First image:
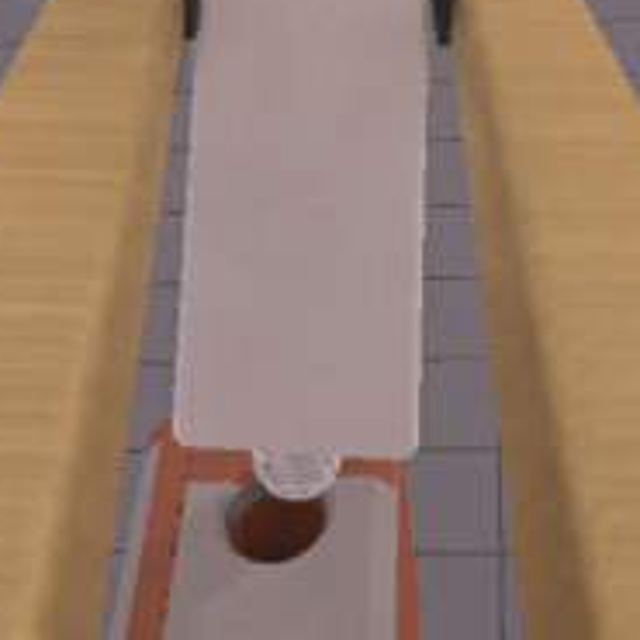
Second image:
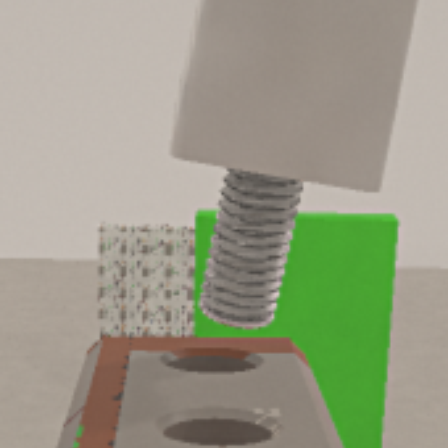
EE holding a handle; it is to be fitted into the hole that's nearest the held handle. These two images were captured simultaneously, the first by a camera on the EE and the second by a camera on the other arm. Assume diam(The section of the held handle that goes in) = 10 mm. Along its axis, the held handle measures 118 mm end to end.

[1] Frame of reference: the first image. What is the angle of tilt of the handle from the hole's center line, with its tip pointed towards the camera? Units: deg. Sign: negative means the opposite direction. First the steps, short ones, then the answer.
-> If it were straight, the handle would be seen about 43° from end-on
It's seen about 29° from end-on
Its tail end leans 43 - 29 = 14° towards the camera, so its tip points away from the camera
Answer: -14
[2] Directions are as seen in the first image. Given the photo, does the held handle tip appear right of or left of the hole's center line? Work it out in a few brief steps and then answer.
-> Tip at (296, 457), hole at (275, 510)
Gap along the axis ≈ 5.8 mm
Pushed straight in, it lands at (302, 496)
Its miss has a component of 29.4 px right
Scale that way ≈ 9.01 px/mm
Offset = 29.4 / 9.01 = 3.3 mm
Answer: right
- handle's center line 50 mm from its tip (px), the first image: (309, 163)
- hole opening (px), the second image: (211, 359)
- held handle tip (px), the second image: (235, 312)
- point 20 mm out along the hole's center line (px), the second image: (215, 202)
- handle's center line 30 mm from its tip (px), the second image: (284, 81)
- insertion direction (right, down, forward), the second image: [-0.02, 0.97, 0.25]
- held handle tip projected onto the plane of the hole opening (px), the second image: (234, 356)
